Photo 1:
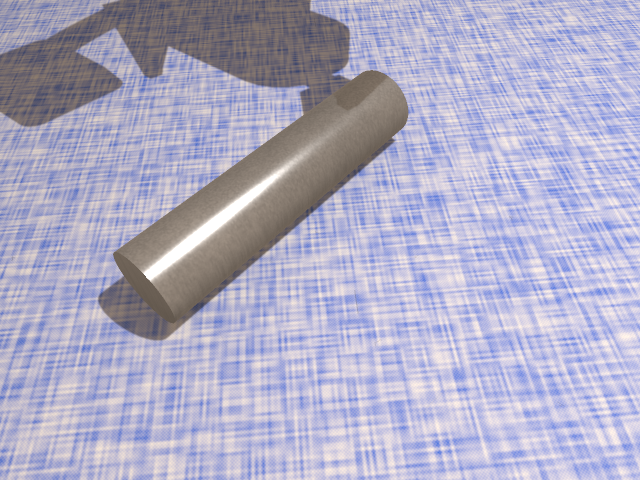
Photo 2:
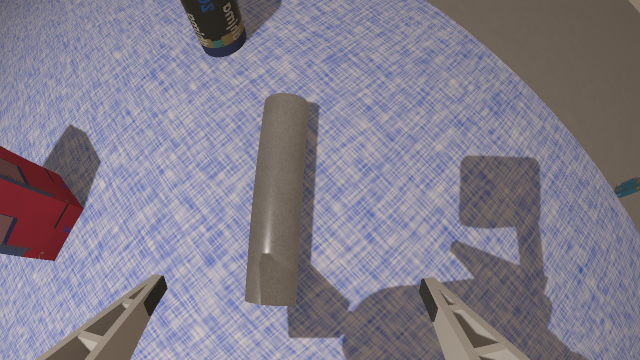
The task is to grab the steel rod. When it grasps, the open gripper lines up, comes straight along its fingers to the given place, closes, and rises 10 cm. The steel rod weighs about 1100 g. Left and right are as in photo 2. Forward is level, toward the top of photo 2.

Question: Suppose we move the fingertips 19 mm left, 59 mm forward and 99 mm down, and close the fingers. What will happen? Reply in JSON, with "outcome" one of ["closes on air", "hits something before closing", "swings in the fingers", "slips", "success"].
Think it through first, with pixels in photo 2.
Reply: Open fingertips: (211, 195) and (347, 195)
Their height above the table: 15 mm
Way in: clear.
The fingers overlap it by 27 mm from their tips.
Width at the pads: 35 mm
Once gripped, the pads press on it head-on.
Weight: about 1100 g
Center of mass: (277, 196)
The pads can hold that.
Answer: {"outcome": "success"}

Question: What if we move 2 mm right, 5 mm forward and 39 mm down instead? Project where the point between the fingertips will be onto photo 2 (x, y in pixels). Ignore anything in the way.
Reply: (300, 274)

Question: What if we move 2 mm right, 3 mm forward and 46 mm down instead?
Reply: (300, 277)

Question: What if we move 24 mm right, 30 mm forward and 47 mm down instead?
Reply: (342, 227)

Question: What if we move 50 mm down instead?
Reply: (297, 282)
